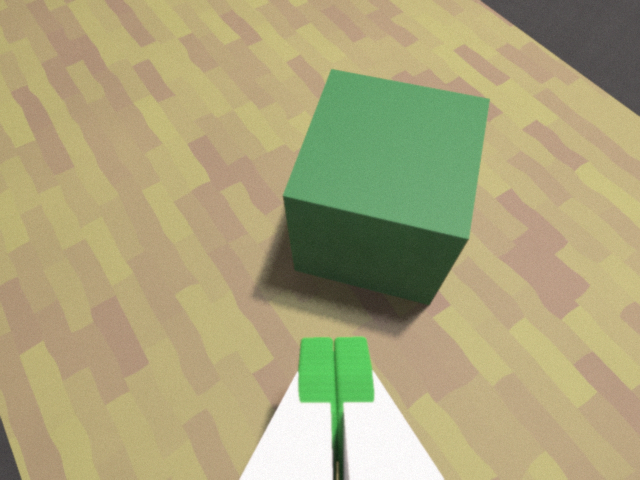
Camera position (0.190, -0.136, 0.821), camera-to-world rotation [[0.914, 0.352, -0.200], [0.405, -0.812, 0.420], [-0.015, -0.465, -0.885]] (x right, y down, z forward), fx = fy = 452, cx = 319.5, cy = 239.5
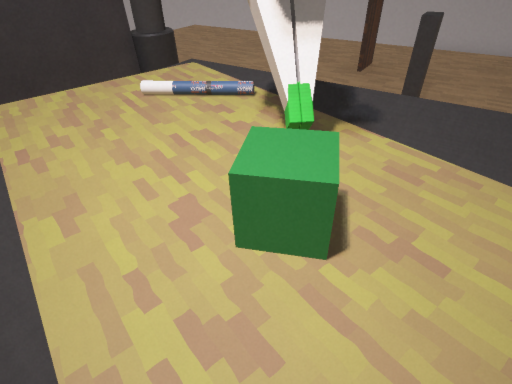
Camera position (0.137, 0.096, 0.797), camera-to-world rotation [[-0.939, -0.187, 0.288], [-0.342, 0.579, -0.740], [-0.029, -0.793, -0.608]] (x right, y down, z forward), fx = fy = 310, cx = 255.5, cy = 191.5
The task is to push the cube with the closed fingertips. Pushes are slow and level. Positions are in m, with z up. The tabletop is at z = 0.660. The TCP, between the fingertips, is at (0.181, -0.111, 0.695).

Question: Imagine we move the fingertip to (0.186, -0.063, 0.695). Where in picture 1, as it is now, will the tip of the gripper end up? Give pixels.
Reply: (407, 233)

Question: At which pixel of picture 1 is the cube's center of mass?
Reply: (382, 192)

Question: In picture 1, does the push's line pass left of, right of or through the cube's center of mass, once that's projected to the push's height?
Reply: Right of it

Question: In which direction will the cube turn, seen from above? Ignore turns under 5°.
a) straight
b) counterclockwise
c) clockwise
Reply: b

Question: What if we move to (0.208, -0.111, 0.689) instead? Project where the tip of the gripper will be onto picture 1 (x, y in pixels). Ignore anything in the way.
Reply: (424, 415)

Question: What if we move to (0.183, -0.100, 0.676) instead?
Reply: (352, 354)
